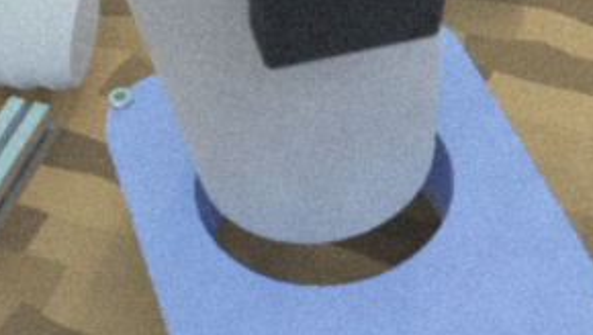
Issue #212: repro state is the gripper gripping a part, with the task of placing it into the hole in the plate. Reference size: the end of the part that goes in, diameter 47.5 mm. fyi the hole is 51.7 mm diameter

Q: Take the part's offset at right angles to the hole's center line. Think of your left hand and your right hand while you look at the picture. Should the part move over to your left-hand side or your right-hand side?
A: It should move over to the right-hand side.
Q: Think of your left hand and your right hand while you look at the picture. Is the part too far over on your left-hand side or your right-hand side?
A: It's too far over on the left-hand side.
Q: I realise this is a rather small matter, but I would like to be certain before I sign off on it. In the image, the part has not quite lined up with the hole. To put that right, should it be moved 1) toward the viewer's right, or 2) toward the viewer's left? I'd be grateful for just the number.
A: 1
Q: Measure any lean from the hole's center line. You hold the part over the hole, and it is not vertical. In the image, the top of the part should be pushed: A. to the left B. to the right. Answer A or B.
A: B
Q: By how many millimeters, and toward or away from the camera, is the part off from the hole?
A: 6 mm away from the camera.
